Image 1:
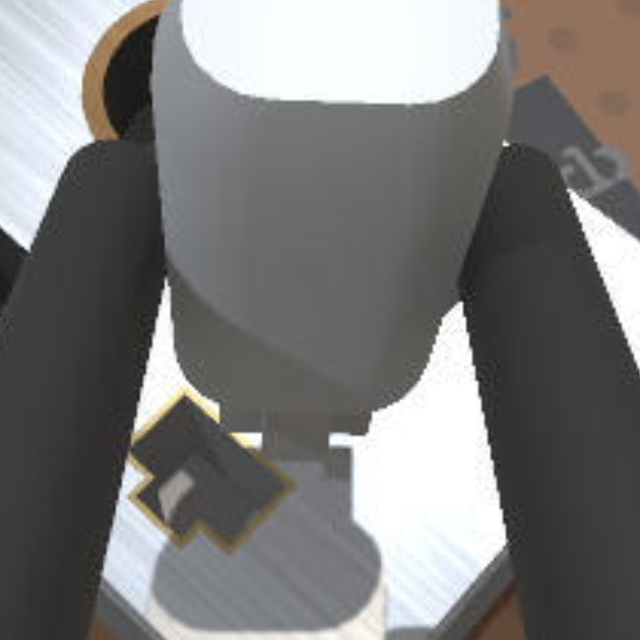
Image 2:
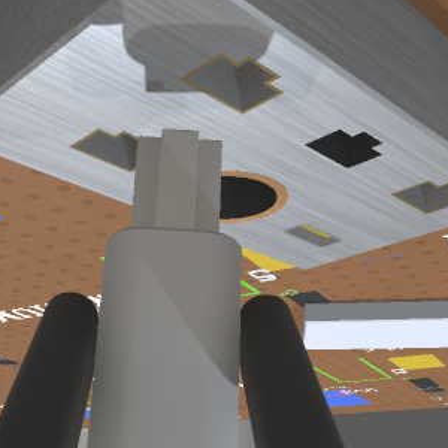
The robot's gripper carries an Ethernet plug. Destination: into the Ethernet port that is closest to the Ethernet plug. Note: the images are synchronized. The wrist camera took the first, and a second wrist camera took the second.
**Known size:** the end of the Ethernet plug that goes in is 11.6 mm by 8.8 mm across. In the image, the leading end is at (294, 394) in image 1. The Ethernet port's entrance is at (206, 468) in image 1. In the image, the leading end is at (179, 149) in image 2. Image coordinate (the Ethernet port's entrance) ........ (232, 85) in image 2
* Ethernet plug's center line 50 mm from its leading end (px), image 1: (333, 69)
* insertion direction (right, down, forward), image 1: [-0.02, 0.51, 0.86]
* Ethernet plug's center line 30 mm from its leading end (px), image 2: (167, 354)
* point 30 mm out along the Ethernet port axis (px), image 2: (234, 288)
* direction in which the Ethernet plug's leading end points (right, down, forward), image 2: [0.05, -0.94, 0.34]
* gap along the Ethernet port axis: 8.5 mm
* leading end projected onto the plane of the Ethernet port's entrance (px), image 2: (180, 97)
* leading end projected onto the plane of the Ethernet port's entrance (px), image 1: (294, 430)

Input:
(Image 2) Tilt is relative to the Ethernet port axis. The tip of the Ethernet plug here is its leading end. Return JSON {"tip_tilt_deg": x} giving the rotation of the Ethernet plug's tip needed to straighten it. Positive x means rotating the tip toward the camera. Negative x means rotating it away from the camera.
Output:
{"tip_tilt_deg": 2}

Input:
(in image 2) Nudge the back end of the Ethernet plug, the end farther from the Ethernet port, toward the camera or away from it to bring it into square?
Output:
Away from it

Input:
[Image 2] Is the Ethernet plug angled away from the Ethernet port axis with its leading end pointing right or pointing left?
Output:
right

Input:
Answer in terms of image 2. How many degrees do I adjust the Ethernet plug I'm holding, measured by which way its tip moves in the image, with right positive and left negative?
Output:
-2°

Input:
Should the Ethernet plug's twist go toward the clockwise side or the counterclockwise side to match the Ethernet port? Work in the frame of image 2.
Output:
clockwise

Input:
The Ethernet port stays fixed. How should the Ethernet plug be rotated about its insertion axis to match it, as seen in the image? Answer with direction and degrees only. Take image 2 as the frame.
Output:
clockwise 42 degrees

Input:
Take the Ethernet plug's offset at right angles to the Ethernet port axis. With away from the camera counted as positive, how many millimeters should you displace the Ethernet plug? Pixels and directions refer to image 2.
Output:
-3.0 mm

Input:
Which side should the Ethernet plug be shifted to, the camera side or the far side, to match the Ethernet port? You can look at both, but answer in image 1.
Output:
The camera side, 2.6 mm.

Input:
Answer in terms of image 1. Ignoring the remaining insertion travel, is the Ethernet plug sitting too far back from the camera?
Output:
Yes.
